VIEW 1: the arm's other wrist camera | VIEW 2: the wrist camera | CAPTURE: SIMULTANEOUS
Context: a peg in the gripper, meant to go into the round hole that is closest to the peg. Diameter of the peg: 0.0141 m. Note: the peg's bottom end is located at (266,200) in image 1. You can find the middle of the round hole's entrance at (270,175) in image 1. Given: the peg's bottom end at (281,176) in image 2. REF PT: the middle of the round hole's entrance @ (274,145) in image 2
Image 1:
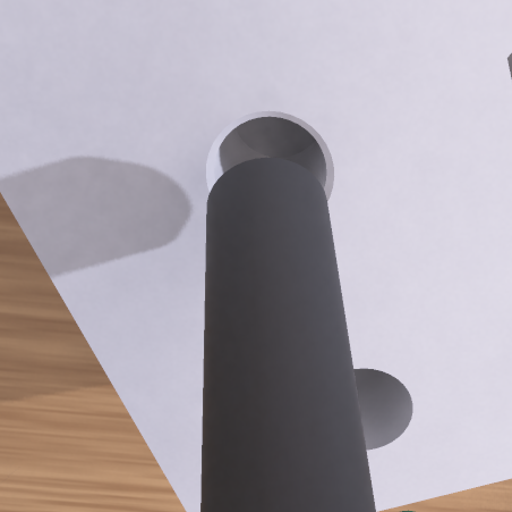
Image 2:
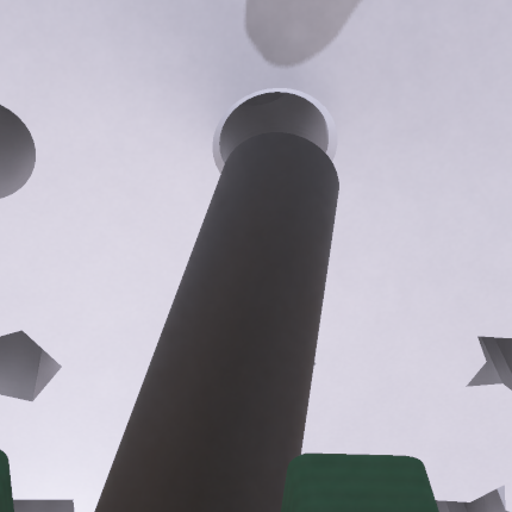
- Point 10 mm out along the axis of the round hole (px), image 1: (266,206)
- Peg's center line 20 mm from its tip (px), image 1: (274,315)
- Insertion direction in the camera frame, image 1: [0.02, -0.55, 0.84]
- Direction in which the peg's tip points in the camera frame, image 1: [-0.06, -0.72, 0.69]
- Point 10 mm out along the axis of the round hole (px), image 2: (283,184)
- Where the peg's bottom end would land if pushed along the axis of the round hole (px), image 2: (274,145)
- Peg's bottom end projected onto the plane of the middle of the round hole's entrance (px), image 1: (269,176)
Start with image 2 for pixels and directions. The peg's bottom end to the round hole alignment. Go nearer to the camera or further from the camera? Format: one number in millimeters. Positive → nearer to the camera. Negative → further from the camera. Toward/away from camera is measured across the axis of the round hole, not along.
-0.1
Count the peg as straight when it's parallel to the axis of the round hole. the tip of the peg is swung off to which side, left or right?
right
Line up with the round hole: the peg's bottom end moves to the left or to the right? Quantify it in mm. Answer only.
0.0 mm
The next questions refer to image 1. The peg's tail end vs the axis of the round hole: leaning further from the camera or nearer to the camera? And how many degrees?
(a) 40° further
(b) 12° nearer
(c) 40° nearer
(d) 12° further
d
